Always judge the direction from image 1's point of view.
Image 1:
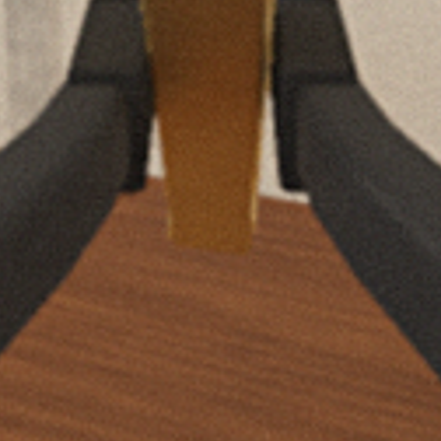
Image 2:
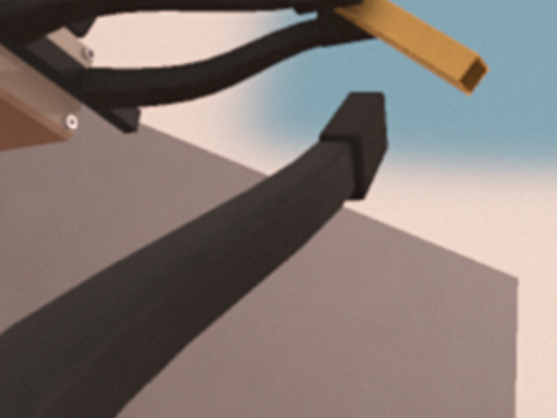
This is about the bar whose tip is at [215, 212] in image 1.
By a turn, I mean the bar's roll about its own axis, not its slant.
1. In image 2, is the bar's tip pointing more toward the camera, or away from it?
Toward
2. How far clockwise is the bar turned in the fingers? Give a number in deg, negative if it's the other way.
8.0
